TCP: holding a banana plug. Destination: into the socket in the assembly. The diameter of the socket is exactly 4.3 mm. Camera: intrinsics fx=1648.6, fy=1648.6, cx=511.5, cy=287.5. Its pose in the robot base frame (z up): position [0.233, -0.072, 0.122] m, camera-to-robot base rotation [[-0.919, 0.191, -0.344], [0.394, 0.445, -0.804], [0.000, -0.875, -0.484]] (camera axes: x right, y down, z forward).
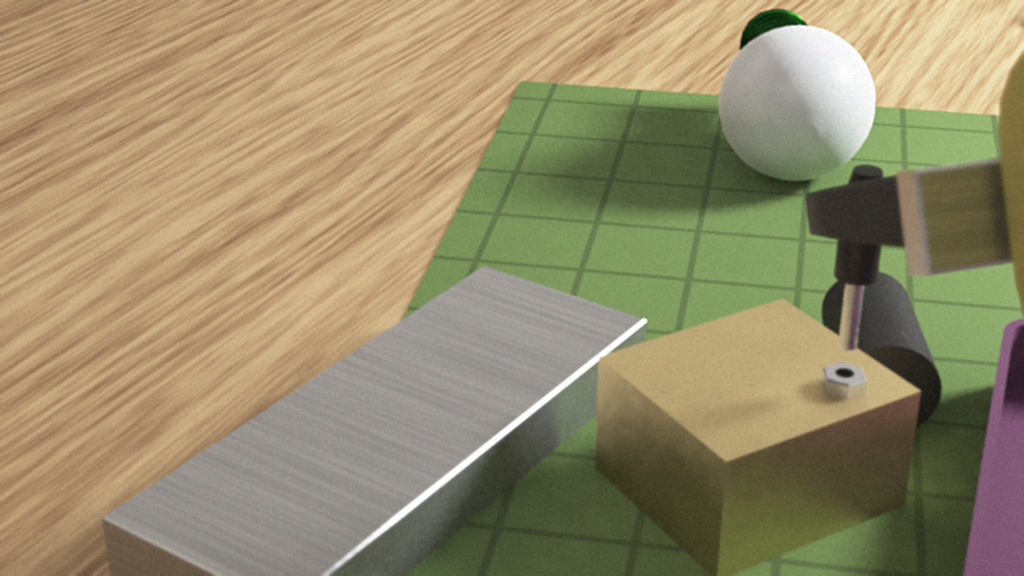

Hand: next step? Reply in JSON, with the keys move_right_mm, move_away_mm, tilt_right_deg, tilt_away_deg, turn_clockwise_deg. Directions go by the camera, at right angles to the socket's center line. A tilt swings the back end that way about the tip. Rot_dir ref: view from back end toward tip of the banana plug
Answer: {"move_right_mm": 0.0, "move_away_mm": -0.1, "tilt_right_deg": 0, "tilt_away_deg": -2, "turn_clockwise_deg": 0}

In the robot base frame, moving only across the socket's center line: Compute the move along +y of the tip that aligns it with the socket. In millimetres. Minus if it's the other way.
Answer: 0

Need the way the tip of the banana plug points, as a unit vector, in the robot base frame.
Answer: [0.02, 0.02, -1.00]

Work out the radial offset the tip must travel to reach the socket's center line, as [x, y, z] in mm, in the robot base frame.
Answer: [0.0, 0.1, 0.0]
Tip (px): [847, 348]
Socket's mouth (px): [844, 373]
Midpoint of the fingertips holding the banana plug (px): [852, 207]
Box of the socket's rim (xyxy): [834, 368, 854, 378]
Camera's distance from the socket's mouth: 37.6 cm
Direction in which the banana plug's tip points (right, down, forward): [-0.01, 0.89, 0.46]
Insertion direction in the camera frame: [0.00, 0.87, 0.48]
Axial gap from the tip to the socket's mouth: 6 mm
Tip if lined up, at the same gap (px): [847, 348]
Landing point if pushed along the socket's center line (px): [844, 372]
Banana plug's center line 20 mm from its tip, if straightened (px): [856, 268]
